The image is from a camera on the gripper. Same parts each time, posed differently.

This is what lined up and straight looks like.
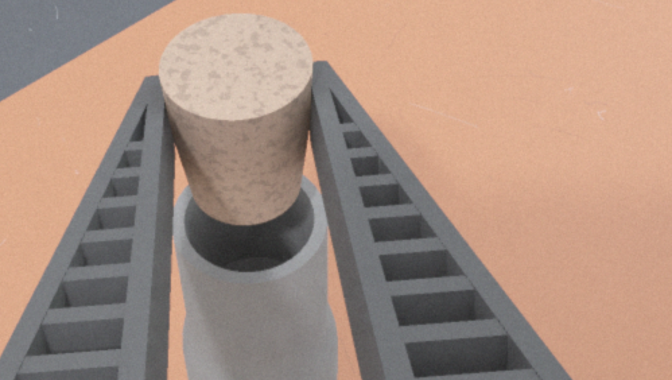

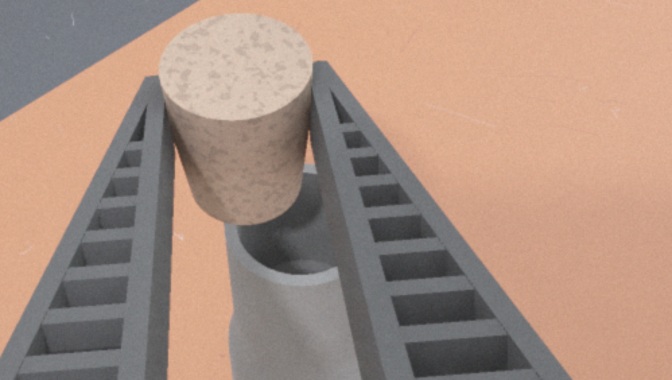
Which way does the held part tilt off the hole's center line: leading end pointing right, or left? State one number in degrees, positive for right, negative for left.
0
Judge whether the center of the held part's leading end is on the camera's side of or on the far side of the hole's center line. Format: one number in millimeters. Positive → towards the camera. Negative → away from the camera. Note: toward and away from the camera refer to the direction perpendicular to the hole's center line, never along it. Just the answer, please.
2.0
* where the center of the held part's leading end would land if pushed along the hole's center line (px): (250, 232)

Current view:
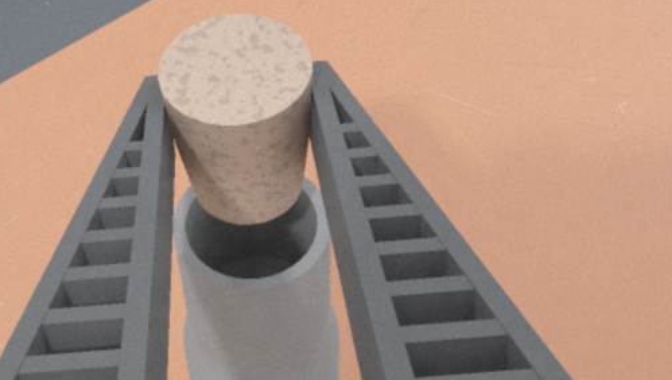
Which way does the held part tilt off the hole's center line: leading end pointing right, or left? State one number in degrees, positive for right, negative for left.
1
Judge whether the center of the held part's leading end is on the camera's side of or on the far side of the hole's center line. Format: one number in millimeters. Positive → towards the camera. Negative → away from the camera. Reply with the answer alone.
-3.2
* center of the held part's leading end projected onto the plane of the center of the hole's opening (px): (250, 208)

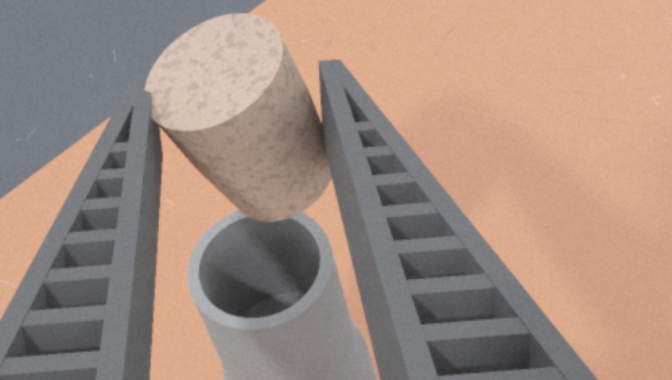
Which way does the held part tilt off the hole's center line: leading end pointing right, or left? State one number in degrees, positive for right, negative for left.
12
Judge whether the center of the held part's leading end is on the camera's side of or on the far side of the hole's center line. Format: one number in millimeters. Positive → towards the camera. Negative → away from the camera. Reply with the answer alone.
2.2
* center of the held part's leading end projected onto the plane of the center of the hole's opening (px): (307, 256)

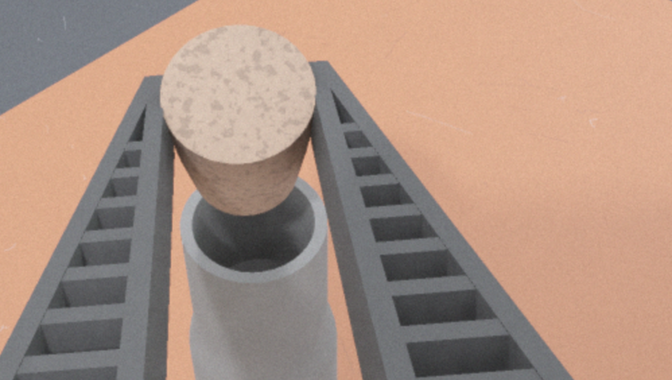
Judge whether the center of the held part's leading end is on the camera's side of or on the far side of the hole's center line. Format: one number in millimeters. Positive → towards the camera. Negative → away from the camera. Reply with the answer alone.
2.4
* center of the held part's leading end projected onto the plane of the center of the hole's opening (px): (250, 230)

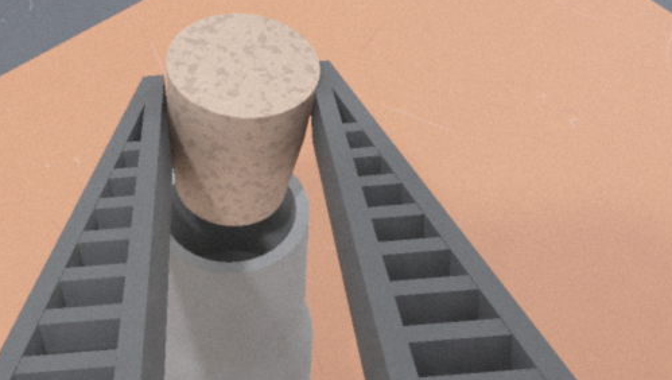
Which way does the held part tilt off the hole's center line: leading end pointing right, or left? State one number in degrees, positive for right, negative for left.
-5
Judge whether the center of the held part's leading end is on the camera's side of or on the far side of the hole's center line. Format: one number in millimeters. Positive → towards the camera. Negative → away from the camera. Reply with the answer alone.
-0.1
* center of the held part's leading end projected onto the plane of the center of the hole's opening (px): (231, 207)

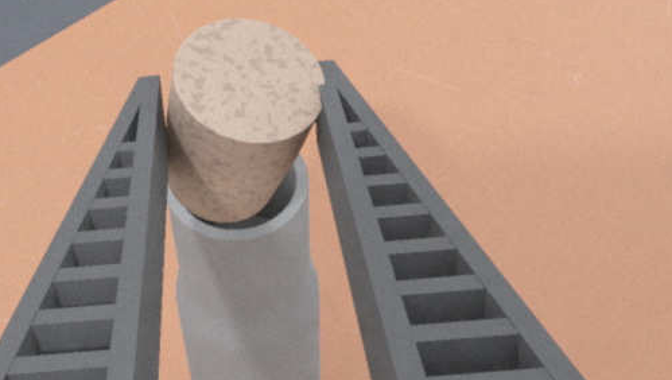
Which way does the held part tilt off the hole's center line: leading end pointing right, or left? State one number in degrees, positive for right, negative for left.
-13
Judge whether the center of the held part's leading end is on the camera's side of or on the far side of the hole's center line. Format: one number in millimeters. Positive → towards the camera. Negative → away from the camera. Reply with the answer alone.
13.3
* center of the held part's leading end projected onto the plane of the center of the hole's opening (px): (227, 233)
